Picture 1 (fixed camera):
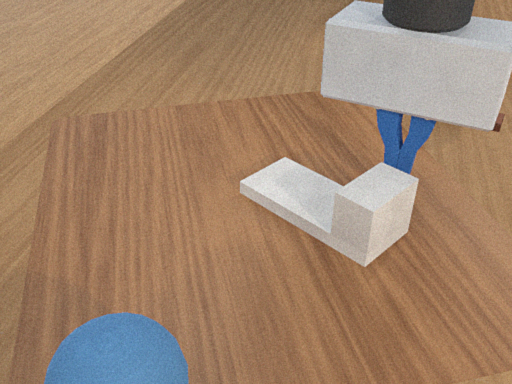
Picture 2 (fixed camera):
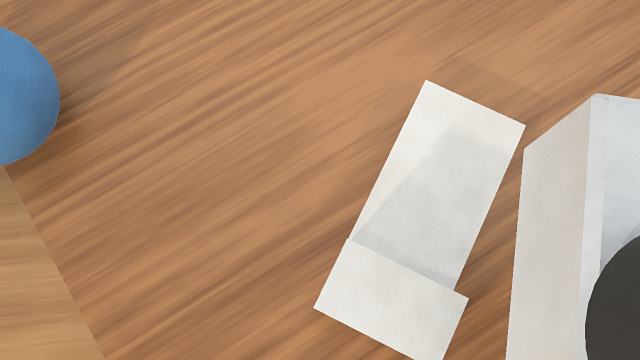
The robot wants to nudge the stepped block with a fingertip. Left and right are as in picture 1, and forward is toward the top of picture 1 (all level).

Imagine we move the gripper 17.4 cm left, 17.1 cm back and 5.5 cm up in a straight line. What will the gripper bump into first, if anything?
The stepped block
